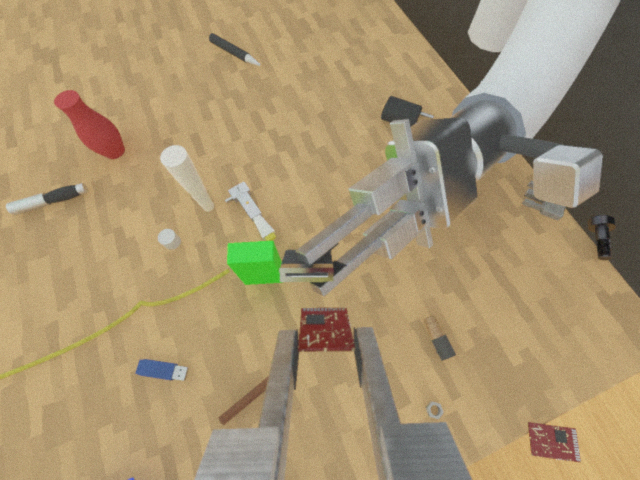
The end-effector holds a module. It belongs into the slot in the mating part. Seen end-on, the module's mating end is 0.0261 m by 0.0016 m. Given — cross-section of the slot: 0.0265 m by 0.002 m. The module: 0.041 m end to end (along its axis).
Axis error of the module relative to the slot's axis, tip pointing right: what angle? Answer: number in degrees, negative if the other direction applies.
-1
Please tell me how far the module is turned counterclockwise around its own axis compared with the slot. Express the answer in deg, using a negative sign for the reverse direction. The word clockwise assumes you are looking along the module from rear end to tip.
-1
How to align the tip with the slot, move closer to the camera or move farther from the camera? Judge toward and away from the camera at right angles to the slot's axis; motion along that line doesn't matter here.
closer
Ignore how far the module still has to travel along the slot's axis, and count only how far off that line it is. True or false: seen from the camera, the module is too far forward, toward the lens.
False
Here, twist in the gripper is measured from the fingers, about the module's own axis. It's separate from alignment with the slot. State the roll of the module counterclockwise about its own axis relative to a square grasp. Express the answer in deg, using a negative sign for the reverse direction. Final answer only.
-2
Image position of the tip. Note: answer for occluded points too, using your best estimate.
(324, 308)
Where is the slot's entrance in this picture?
(306, 274)
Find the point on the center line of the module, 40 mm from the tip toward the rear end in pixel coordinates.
(326, 349)
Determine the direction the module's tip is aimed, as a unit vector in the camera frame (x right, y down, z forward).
[-0.02, -0.27, 0.96]
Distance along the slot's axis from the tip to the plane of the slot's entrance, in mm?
24.8 mm
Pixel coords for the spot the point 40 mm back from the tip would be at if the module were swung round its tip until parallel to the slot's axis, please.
(325, 350)
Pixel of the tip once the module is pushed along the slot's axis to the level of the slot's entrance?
(323, 290)
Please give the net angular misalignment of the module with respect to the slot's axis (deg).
1 degree
